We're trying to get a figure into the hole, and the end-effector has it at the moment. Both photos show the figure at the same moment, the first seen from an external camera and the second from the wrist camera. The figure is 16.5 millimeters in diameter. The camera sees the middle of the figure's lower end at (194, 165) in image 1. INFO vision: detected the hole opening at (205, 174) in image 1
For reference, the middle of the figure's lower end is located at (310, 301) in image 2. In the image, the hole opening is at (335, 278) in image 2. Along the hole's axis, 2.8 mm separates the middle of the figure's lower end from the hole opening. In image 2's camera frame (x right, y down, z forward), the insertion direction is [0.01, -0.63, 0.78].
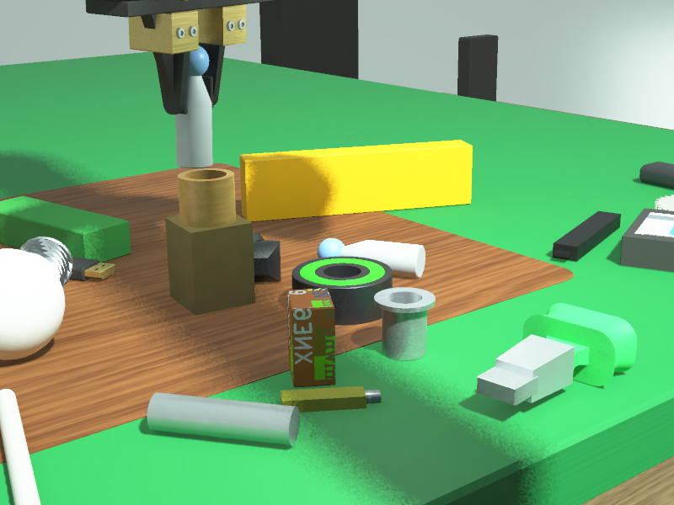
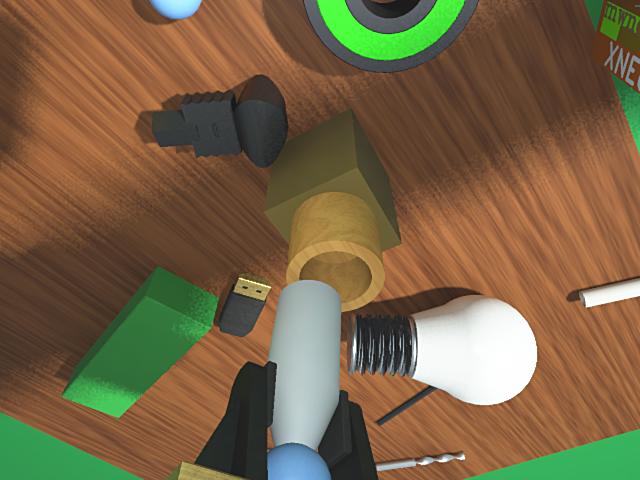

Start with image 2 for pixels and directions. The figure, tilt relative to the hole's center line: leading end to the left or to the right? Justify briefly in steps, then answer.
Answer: Leading end at (310, 301)
30 mm back along its center line: (299, 403)
If it were straight, that would be at (306, 405)
The difference has a component of 6.2 px to the left
At about 4.75 px/mm, that's 6.2 / 4.75 = 1.3 mm
Its rear end leans asin(1.3 / 30) = 2° that way, so its leading end points to the right
Answer: Right
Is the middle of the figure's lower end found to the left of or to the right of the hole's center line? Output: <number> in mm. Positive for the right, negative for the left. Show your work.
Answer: Leading end at (310, 301), hole at (335, 278)
Gap along the axis ≈ 2.8 mm
Pushed straight in, it lands at (310, 294)
Its miss has a component of 25.0 px to the left
Scale that way ≈ 3.82 px/mm
Offset = 25.0 / 3.82 = 6.5 mm
Answer: -6.5
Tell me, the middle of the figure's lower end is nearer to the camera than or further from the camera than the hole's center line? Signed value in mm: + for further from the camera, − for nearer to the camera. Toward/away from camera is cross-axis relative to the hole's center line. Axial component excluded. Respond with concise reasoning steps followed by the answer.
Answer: Image 2: leading end at (310, 301), hole at (335, 278)
Image 1: leading end at (194, 165), hole at (205, 174)
Let g be the gap along the axis, d the offset away from image 2's camera, and s the offset to the right in image 2
s ≈ -6.6 mm
In image 2 it looks 5.9 mm out along the axis: 0.69 g + 0.72 d + 0.03 s = 5.9
In image 1 it looks -4.9 mm across the axis (right is positive): -0.99 d - 0.11 s = -4.9
Solving: g = 2.9 mm, d = 5.7 mm
Answer: 5.7
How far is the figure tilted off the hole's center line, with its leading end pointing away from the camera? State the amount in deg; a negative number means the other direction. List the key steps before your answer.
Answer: Leading end at (310, 301)
30 mm back along its center line: (299, 403)
If it were straight, that would be at (306, 405)
The difference has a component of 2.3 px nearer to the camera
At about 2.64 px/mm, that's 2.3 / 2.64 = 0.9 mm
Its rear end leans asin(0.9 / 30) = 2° that way, so its leading end points further from the camera
Answer: 2
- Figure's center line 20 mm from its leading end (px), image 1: (193, 121)
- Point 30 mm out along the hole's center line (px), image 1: (202, 108)
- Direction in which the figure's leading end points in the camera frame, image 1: [-0.02, 0.97, 0.26]
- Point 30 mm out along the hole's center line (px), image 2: (337, 378)
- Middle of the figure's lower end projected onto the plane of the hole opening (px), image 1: (194, 171)
